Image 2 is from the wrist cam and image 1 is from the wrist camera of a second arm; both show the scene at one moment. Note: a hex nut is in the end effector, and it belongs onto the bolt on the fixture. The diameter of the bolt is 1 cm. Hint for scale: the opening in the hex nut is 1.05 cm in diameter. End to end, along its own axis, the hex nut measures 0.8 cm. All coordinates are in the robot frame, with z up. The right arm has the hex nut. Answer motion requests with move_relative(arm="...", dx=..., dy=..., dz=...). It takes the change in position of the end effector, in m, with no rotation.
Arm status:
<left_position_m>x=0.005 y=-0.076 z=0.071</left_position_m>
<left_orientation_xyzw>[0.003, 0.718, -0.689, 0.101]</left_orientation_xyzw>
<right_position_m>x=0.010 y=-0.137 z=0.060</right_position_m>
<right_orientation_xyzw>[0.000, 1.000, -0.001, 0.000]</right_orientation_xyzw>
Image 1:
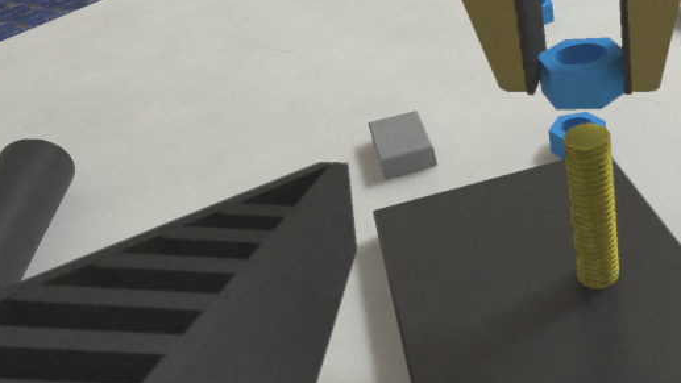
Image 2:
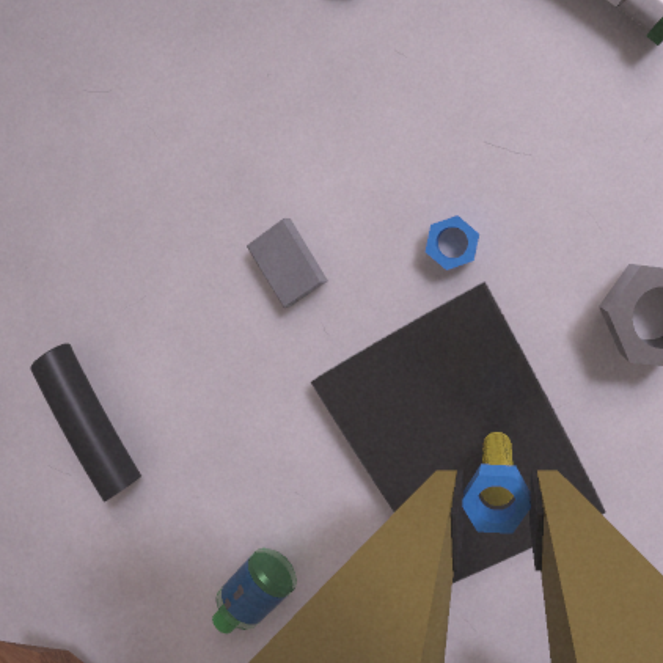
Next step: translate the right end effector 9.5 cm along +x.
move_relative(arm="right", dx=0.095, dy=0.000, dz=0.000)
